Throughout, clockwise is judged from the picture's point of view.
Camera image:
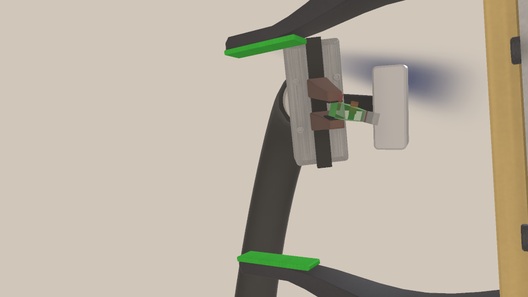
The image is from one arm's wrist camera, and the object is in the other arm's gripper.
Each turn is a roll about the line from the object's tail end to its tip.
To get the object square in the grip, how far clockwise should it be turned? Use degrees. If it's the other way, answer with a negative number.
-18
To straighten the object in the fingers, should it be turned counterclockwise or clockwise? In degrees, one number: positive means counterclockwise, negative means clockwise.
18
